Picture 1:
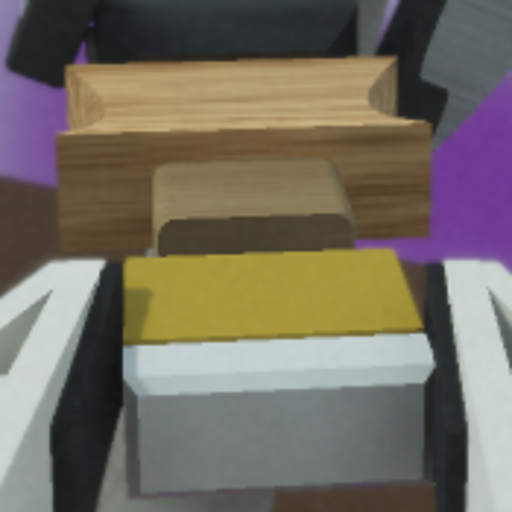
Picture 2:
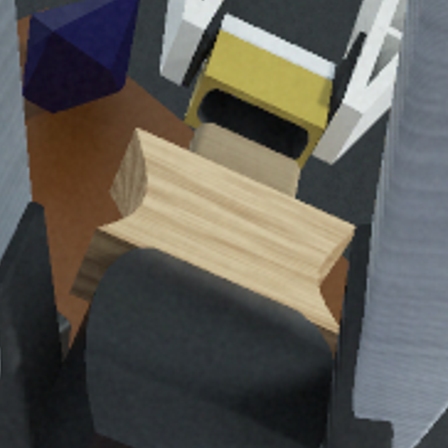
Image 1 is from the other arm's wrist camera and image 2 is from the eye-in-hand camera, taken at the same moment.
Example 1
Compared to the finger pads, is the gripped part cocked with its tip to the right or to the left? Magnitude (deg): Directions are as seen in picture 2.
0°
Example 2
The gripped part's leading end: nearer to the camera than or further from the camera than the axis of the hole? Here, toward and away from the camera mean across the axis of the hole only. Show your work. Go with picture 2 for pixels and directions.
Picture 2: tip at (245, 154), hole at (253, 125)
Picture 1: tip at (255, 244), hole at (261, 306)
Let g be the gap along the axis, d the offset away from picture 2's camera, and s the offset to the right in picture 2
s ≈ 0.0 mm
In picture 2 it looks 4.5 mm out along the axis: 0.49 g + 0.87 d = 4.5
In picture 1 it looks 5.5 mm out along the axis: 0.39 g - 0.86 d + 0.33 s = 5.5
Solving: g = 11.4 mm, d = -1.2 mm
So: nearer
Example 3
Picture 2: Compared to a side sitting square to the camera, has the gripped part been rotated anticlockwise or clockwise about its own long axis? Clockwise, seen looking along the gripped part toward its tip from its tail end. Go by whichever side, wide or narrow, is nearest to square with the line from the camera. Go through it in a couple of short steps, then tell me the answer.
Across its tip, its midline runs from (197, 133) to (293, 176)
Square to the camera, that would run from (193, 143) to (298, 166)
So it's rolled about 13° clockwise
So: clockwise
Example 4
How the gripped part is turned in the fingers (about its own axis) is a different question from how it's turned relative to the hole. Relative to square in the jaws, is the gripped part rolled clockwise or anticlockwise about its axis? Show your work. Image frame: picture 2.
Across its tip, its midline runs from (197, 133) to (293, 176)
Square in the fingers, that would run from (192, 152) to (299, 157)
So it's rolled about 23° clockwise
So: clockwise
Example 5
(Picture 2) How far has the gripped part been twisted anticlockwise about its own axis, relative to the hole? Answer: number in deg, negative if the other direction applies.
0
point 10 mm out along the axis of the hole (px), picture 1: (253, 263)
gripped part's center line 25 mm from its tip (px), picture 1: (241, 157)
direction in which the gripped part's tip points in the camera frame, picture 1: [0.10, 0.29, -0.95]
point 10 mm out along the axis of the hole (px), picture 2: (245, 157)
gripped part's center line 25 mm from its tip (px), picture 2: (222, 245)
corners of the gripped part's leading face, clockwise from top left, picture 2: (203, 119), (301, 163), (286, 189), (190, 146)
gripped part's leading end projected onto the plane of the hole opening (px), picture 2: (254, 119)
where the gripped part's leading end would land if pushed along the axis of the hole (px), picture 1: (264, 292)
